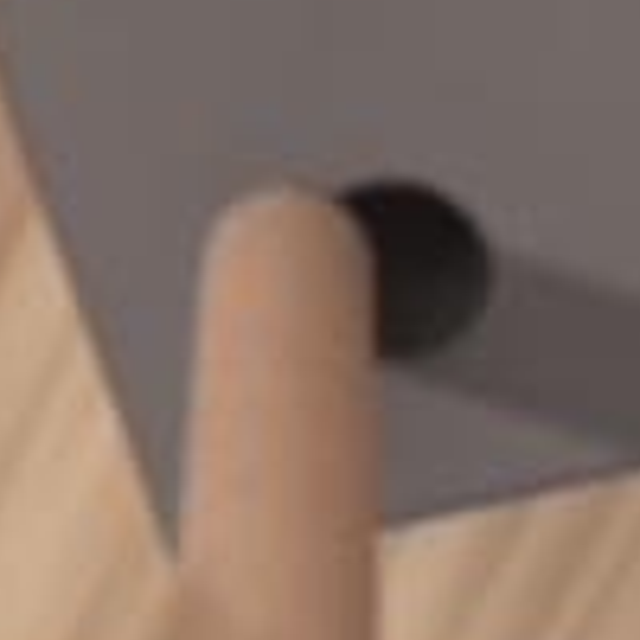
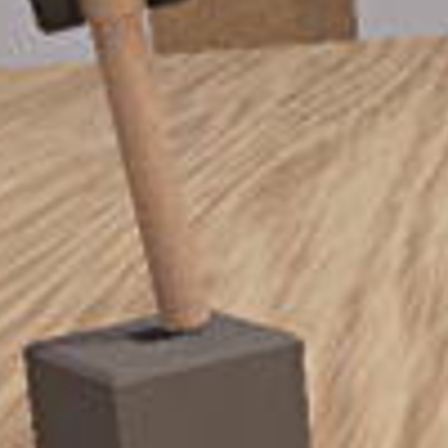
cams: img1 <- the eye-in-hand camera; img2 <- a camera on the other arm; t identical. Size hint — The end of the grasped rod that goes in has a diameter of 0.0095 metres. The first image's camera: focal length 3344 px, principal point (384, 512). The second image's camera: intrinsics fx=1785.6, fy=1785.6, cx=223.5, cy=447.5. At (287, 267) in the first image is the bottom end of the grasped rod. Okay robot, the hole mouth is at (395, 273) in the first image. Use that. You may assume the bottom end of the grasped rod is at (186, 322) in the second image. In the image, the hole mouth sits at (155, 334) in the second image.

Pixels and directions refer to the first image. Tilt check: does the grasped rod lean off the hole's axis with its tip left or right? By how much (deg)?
Left, 7.2 deg
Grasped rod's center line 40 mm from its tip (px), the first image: (277, 590)
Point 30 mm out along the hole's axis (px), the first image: (327, 496)
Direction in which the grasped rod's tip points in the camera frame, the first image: [-0.02, -0.44, 0.90]
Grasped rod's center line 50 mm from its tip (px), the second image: (125, 63)
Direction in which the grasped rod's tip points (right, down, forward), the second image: [0.22, 0.92, 0.32]
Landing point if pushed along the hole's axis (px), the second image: (187, 330)
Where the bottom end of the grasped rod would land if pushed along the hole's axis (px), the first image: (290, 257)
